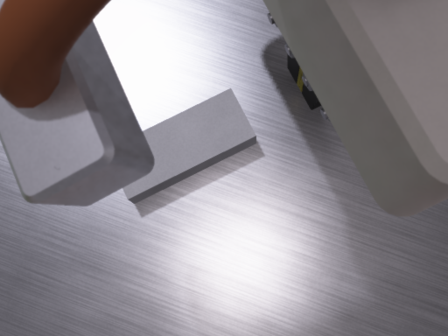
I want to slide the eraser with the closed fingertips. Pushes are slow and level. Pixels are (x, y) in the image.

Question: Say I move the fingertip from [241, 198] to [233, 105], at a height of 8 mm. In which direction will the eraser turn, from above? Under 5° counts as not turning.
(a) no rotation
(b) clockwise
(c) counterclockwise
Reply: c
